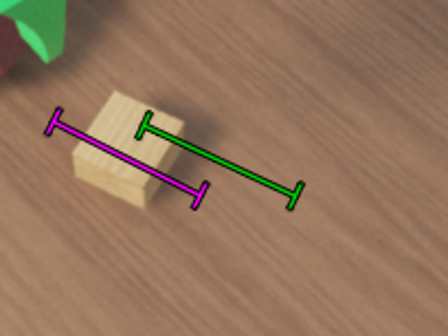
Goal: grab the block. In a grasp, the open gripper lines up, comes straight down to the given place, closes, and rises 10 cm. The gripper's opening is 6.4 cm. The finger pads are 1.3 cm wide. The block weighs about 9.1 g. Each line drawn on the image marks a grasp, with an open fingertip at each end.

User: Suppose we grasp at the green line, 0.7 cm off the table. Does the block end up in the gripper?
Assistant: No
